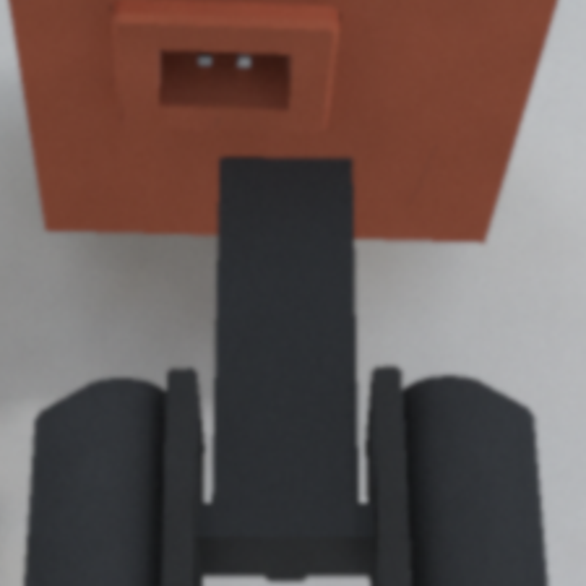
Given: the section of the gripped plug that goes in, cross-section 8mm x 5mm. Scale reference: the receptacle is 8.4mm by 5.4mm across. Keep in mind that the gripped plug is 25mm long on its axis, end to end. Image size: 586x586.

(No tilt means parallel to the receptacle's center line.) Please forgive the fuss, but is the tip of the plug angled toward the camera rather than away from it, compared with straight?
No

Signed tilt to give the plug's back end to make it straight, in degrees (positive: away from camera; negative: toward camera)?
+2.0°

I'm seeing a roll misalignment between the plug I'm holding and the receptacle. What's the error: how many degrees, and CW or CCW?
3.1° CCW

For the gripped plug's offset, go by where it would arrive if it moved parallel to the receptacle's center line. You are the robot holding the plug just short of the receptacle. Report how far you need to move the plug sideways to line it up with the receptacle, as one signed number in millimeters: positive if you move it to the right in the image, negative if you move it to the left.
-3.9 mm
